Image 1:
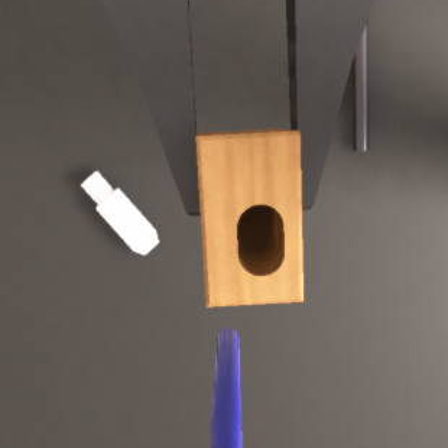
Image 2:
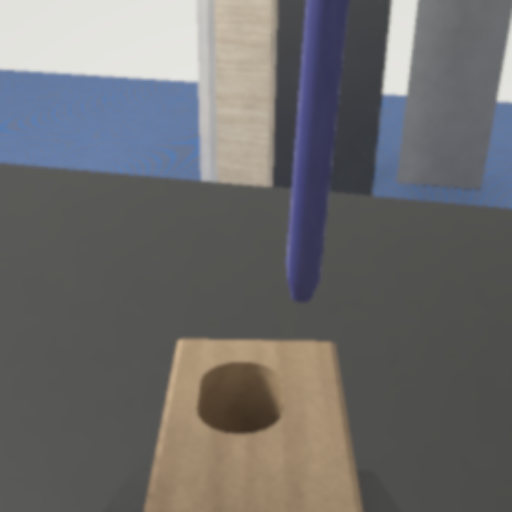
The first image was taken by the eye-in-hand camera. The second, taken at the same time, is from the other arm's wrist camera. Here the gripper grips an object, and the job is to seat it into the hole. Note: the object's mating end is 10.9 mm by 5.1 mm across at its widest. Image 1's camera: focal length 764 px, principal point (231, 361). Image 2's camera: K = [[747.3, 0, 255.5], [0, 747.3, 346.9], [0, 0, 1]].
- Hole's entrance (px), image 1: (261, 240)
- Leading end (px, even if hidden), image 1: (228, 345)
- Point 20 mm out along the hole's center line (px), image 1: (267, 255)
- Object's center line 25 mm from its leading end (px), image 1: (228, 379)
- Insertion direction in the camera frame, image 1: [-0.03, -0.30, 0.95]
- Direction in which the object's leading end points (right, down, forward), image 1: [0.00, -0.31, 0.95]
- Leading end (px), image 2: (301, 293)
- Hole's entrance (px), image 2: (240, 395)
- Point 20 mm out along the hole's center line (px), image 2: (241, 255)
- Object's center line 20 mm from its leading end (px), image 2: (312, 169)
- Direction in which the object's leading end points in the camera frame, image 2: [-0.05, 0.86, 0.51]
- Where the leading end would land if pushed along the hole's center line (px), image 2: (300, 311)
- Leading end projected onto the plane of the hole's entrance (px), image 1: (228, 341)
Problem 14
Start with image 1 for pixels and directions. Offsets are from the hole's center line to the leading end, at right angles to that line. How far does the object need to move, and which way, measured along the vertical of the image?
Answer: 25 mm toward the top
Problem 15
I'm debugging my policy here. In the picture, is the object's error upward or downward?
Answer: Downward
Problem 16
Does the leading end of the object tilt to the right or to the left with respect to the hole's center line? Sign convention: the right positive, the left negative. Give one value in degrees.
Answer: 2
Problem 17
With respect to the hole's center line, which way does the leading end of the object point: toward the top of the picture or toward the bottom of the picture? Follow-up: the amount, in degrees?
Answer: 0°
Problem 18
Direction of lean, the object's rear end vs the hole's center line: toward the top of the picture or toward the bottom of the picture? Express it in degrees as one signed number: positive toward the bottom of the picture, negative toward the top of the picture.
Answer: 0
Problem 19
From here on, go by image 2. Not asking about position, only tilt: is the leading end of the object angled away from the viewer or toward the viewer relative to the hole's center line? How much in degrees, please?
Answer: 0°
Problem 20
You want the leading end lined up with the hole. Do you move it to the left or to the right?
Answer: Left
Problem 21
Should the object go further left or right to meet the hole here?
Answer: left
